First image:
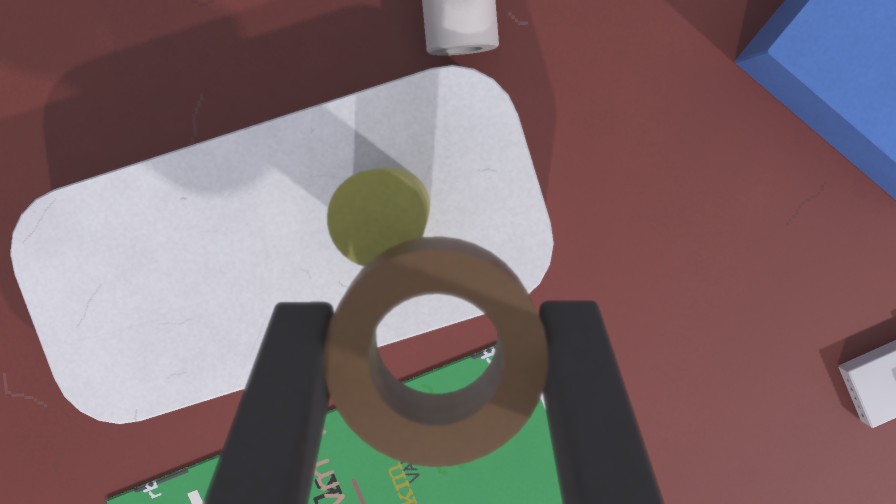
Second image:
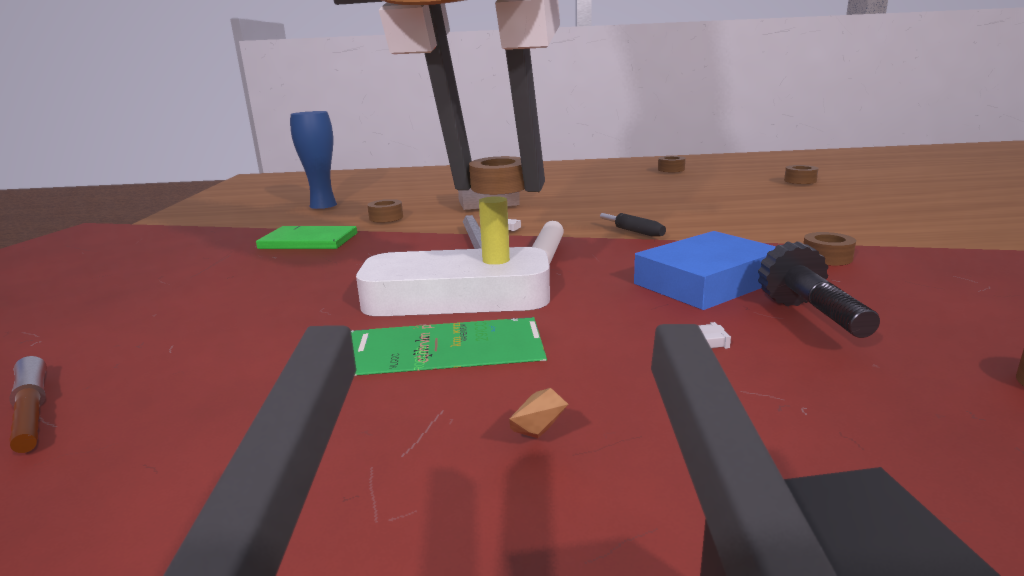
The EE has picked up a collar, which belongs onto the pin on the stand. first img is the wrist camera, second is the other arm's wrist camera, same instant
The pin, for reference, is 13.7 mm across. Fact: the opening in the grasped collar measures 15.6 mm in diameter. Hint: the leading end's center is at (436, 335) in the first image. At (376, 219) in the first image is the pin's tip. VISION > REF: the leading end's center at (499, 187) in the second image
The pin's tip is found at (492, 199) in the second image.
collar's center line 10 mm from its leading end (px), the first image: (436, 357)
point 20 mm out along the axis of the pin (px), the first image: (361, 232)
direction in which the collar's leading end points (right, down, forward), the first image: [0.00, -0.15, 0.99]
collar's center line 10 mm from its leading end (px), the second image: (498, 165)
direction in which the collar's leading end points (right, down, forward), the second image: [0.05, 0.92, 0.40]
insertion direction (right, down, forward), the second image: [0.04, 0.93, 0.36]
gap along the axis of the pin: 0.0091 m
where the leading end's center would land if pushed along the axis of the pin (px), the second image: (500, 207)
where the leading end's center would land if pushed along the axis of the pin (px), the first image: (437, 321)
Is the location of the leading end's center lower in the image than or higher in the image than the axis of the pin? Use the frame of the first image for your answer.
lower
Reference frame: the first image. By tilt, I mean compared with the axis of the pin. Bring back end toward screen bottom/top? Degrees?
Toward screen top, 2°
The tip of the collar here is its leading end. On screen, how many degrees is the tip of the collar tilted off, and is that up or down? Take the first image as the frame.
2°, up
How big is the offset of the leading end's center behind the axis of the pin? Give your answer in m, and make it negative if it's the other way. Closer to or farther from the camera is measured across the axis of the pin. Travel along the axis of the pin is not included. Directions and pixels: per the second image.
-0.0162
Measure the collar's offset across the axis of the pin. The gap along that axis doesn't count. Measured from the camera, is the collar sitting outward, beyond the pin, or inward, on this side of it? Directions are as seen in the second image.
Inward
